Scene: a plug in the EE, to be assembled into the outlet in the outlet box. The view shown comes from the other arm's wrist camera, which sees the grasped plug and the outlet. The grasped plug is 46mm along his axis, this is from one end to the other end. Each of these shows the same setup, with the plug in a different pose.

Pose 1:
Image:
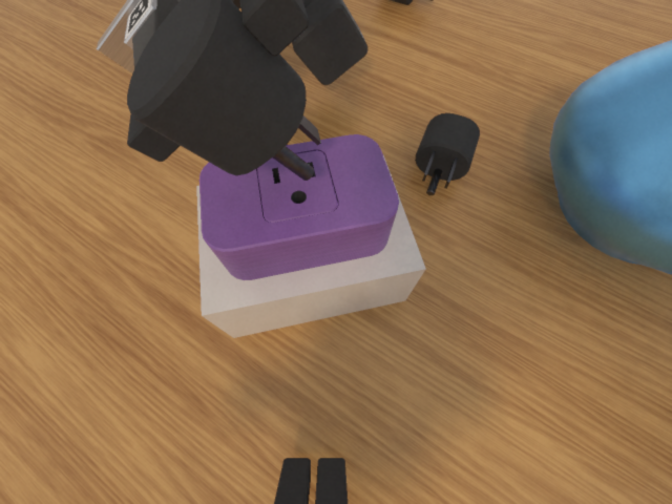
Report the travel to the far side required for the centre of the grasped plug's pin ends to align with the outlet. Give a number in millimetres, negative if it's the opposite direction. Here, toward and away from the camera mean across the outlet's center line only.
1.3
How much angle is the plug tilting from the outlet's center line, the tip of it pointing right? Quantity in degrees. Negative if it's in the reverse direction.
34.3
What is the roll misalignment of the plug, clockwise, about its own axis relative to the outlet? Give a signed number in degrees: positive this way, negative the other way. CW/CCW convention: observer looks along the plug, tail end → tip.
-0.2
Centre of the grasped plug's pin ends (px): [305, 160]
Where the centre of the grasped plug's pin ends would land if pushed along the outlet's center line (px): [308, 185]
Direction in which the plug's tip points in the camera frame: [0.56, 0.28, 0.78]

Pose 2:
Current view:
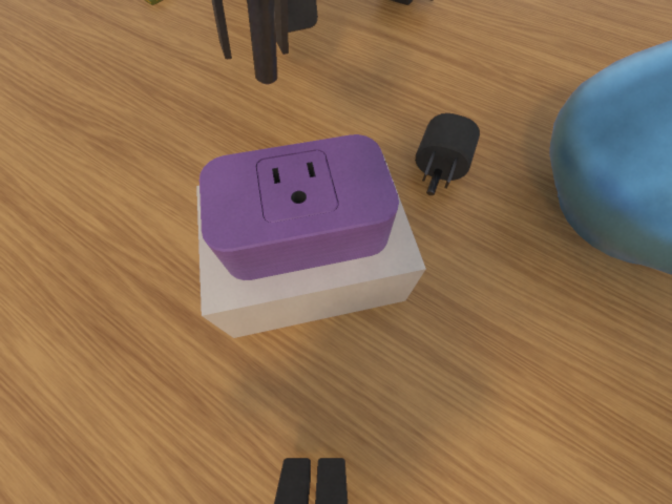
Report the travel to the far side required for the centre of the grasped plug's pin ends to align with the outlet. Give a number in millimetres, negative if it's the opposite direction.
2.1
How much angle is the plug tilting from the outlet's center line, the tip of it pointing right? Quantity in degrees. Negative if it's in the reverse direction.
-7.0
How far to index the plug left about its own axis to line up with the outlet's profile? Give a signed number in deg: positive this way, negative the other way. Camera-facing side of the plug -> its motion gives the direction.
7.7
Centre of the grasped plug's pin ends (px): [260, 62]
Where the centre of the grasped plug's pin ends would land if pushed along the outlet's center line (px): [287, 190]
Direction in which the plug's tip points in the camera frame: [-0.11, 0.49, 0.86]

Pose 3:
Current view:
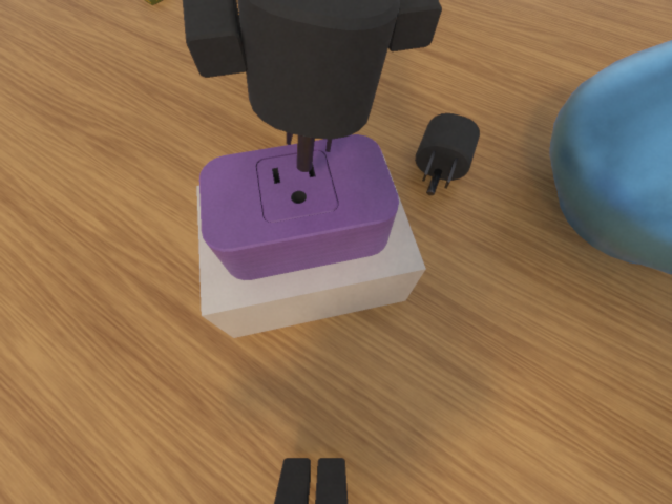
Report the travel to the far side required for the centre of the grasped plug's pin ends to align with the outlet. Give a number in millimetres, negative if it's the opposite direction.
-0.5
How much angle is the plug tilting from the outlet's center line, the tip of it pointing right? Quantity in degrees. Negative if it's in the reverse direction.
-8.2
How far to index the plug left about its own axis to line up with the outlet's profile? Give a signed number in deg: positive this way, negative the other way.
-18.8
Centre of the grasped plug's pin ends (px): [307, 153]
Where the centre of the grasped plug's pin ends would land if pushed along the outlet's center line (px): [310, 180]
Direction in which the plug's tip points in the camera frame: [-0.14, 0.46, 0.87]

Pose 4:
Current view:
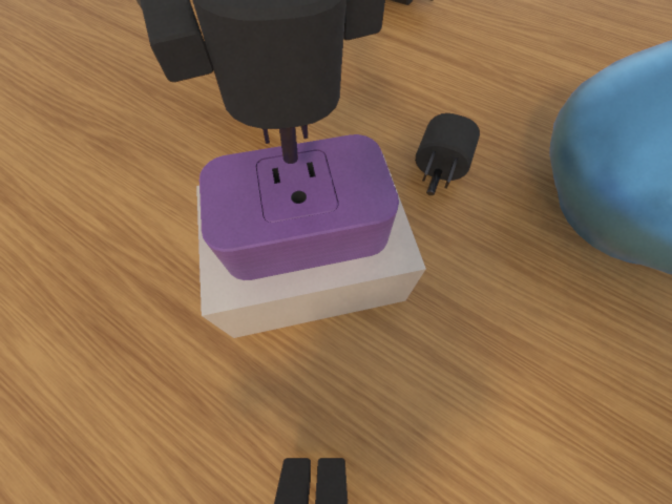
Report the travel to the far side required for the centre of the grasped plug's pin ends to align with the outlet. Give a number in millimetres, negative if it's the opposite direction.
-6.4
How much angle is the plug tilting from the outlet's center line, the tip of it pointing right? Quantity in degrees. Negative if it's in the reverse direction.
-2.9
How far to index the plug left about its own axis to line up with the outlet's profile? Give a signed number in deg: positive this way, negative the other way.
0.2
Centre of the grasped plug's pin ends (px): [288, 146]
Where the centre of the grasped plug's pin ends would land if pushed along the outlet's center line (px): [292, 169]
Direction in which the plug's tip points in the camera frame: [-0.05, 0.46, 0.88]

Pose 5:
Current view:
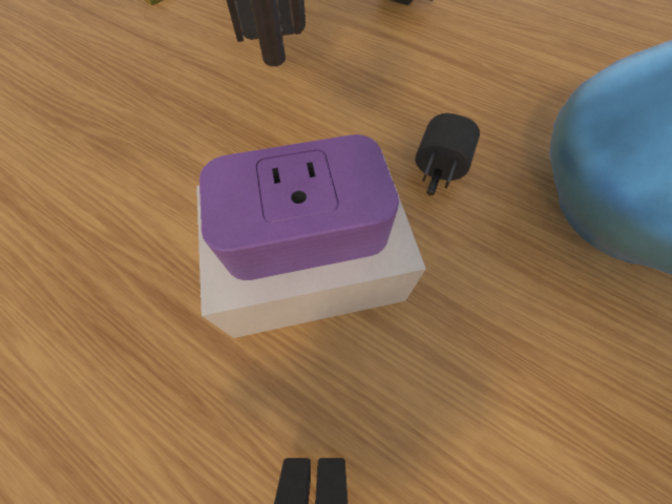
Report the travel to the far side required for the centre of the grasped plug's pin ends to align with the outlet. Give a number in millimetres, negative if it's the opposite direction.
0.0
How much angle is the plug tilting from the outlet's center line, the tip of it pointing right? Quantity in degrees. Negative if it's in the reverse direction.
0.0
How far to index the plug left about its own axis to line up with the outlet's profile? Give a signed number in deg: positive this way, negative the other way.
0.0
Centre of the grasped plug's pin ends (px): [271, 44]
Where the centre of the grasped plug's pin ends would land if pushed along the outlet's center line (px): [296, 183]
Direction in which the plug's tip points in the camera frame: [0.00, 0.44, 0.90]

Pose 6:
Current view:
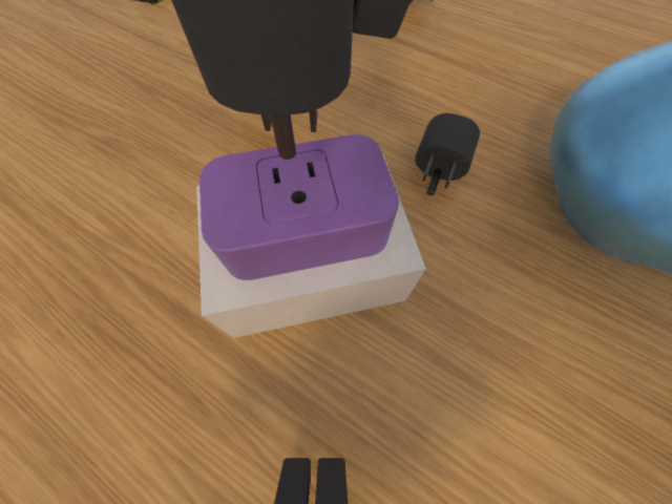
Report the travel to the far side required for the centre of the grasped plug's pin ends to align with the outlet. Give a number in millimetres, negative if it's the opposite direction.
4.7
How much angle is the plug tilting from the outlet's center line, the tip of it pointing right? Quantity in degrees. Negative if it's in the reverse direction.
0.1
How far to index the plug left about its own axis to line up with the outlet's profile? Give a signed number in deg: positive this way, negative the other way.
-14.6
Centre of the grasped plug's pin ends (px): [290, 137]
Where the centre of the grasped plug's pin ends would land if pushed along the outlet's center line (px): [299, 194]
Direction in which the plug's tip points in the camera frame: [0.00, 0.44, 0.90]

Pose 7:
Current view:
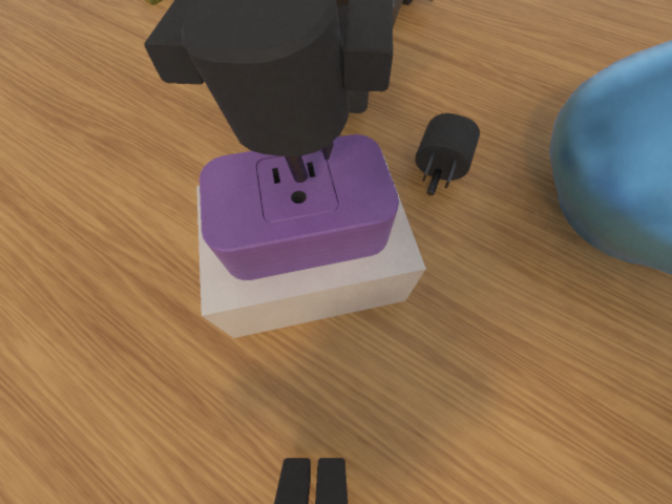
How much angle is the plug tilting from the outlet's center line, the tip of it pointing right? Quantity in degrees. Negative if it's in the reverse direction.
8.2
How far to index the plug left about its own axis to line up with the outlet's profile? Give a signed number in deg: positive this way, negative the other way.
-27.3
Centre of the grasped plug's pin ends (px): [306, 163]
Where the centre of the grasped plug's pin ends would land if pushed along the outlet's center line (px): [308, 183]
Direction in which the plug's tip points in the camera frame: [0.14, 0.41, 0.90]

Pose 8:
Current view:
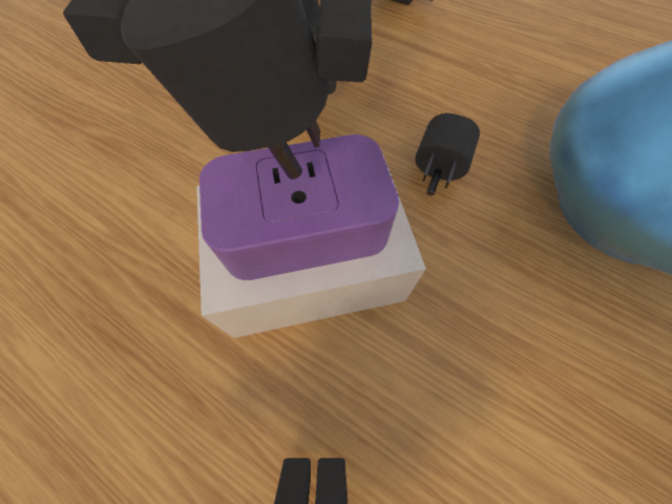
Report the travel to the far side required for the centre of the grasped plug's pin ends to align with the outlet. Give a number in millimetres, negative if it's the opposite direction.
5.1
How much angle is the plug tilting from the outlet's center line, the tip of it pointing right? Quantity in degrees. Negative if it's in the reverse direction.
16.1
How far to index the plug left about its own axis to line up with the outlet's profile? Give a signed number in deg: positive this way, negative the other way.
-14.3
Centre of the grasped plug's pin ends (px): [296, 157]
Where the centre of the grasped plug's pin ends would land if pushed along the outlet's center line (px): [302, 194]
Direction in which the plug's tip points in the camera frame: [0.28, 0.39, 0.88]
